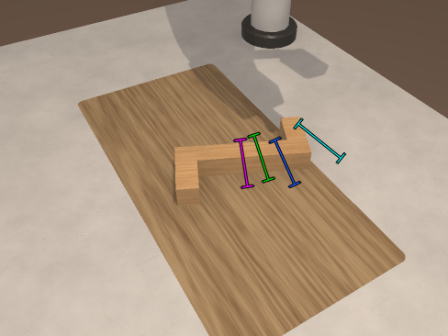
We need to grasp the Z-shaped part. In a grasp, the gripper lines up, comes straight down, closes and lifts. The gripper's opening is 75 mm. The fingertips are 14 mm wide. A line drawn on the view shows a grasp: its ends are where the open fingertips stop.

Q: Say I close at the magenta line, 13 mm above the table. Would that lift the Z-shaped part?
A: Yes.
